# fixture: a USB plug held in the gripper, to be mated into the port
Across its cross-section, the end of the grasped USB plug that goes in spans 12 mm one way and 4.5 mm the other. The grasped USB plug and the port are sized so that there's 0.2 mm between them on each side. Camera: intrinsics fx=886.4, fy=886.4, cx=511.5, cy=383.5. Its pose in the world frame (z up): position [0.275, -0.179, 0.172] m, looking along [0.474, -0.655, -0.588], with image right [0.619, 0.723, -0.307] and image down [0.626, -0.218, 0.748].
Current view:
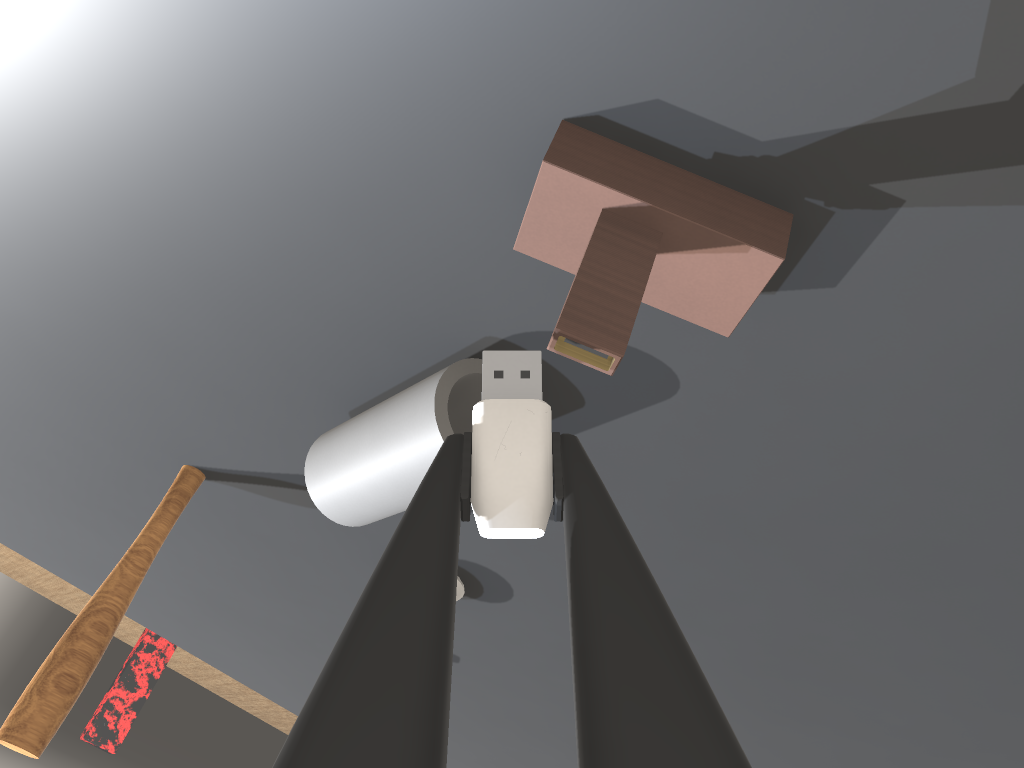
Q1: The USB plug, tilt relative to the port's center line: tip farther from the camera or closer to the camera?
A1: closer
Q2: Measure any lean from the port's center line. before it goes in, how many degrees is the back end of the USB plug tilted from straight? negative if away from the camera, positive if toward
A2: -7°
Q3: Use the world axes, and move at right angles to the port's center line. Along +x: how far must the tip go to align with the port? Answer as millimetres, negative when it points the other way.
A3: 10
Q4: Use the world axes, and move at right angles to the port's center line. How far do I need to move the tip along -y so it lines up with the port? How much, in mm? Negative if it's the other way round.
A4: -10
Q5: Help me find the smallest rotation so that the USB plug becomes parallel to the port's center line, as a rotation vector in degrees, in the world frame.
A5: [6, -20, 0]
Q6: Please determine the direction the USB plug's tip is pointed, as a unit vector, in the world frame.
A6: [-0.34, -0.11, -0.94]
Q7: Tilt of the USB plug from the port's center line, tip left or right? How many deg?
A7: left, 19°
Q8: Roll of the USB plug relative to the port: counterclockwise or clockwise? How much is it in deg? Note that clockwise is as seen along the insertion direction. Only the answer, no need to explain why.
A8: counterclockwise, 12°
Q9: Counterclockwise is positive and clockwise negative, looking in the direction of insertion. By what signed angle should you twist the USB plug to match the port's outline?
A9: -12°
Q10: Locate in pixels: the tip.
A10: (512, 355)
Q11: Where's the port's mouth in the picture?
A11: (584, 353)
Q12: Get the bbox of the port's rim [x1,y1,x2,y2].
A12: [553, 335, 615, 371]
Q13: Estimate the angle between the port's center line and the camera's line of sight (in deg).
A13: 50°
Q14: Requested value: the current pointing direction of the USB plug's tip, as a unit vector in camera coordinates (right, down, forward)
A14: [0.00, -0.89, 0.46]
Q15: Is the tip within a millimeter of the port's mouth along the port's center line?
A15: no
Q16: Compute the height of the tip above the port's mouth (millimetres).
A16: 6 mm
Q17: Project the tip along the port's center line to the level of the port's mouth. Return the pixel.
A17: (520, 335)
